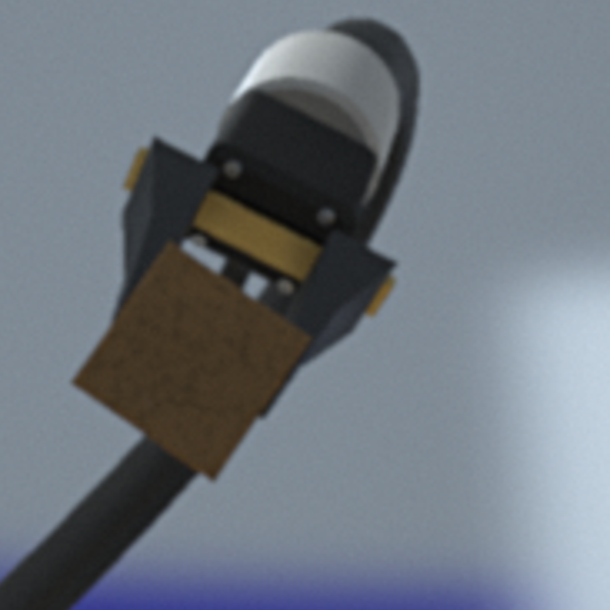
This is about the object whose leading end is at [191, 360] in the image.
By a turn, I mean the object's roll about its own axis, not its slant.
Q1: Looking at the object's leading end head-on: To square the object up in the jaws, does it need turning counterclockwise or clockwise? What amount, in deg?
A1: 7° counterclockwise

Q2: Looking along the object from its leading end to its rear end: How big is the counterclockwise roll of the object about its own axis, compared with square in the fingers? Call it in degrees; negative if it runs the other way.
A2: -7
